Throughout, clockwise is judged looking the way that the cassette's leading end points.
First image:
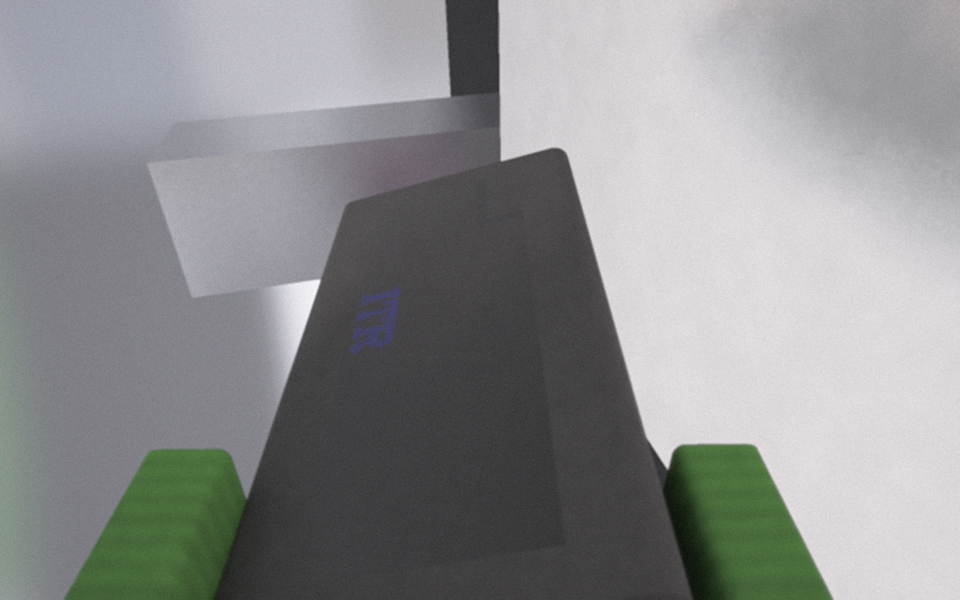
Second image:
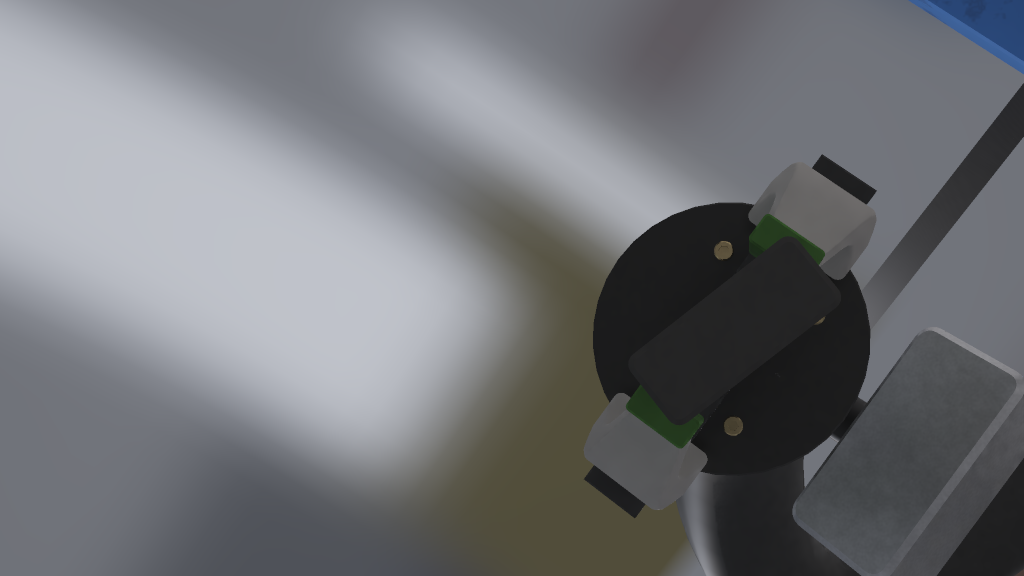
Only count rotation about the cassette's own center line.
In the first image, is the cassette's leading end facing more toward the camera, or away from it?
Away
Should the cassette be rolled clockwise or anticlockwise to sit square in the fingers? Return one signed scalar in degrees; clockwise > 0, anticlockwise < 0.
16
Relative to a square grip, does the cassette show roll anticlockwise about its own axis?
Yes
